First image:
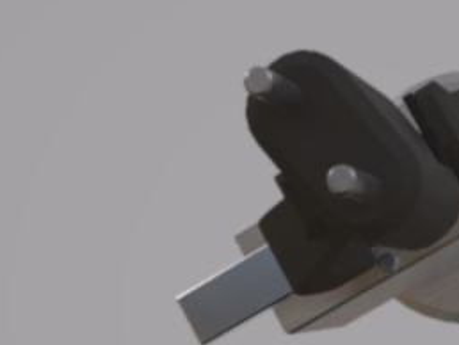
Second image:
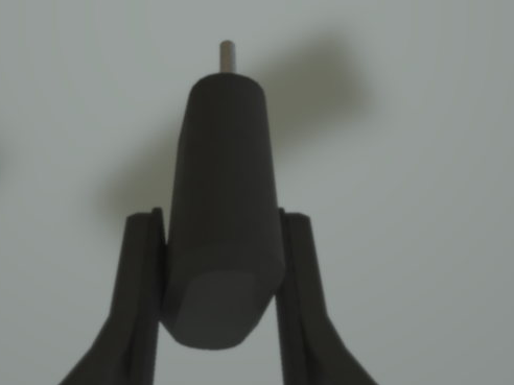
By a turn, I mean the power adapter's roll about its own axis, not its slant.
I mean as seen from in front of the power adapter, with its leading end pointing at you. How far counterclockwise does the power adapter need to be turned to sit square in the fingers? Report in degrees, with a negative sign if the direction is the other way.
-12
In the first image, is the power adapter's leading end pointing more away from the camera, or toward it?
Toward
